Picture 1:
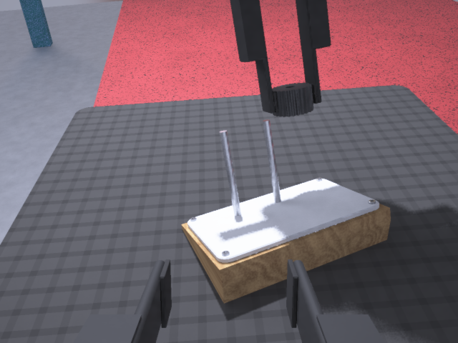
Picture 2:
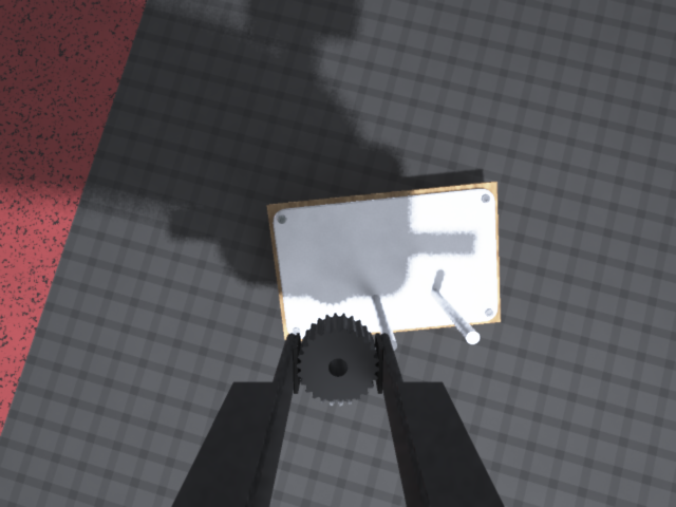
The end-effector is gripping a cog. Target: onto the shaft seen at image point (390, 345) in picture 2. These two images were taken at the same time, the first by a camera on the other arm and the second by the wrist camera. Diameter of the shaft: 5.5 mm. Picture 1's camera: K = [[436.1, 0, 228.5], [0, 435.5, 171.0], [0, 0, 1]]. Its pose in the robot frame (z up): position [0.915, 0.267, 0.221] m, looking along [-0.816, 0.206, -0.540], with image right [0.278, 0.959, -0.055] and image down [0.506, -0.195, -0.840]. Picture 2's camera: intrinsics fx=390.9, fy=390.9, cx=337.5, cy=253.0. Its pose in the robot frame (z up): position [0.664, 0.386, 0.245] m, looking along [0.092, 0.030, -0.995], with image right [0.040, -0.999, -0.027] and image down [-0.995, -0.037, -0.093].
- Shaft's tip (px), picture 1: (266, 120)
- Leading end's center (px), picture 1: (293, 111)
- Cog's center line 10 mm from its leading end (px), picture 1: (291, 98)
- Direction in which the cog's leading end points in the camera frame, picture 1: [0.16, 0.93, 0.33]
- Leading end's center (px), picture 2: (337, 347)
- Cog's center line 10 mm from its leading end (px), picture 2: (337, 357)
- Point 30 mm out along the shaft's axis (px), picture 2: (402, 382)
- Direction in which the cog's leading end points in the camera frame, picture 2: [0.00, -0.16, 0.99]
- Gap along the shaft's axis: 2 mm
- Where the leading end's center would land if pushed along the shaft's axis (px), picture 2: (337, 345)
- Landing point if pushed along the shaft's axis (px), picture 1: (293, 114)

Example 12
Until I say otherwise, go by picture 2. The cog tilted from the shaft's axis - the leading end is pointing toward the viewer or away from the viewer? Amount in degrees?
2° away

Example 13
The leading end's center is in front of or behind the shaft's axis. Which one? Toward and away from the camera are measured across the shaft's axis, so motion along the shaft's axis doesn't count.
In front

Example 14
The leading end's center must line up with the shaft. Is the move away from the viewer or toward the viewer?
Away

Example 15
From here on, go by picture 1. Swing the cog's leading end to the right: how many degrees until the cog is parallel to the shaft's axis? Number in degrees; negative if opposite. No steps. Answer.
0
